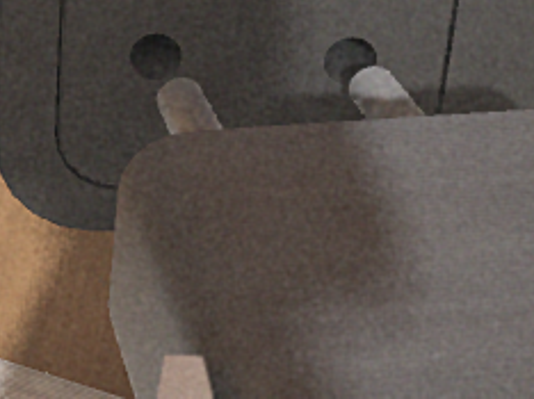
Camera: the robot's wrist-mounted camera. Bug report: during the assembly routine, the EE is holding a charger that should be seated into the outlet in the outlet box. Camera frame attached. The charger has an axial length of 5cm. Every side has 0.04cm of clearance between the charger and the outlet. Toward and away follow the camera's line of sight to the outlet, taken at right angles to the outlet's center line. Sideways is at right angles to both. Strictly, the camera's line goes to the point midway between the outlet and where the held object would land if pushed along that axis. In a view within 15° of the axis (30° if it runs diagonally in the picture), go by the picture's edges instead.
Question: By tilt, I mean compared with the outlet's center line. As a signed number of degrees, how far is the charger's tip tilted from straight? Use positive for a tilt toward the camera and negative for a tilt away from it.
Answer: +9°
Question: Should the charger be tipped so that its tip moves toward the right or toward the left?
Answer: Its tip should move toward the right.
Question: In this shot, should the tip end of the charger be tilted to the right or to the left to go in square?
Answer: It should be tilted to the right.
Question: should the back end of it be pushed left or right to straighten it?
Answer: left
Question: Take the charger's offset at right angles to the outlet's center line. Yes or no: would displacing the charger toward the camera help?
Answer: Yes
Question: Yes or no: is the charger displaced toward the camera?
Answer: No
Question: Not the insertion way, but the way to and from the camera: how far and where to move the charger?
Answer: 2.0 mm closer to the camera
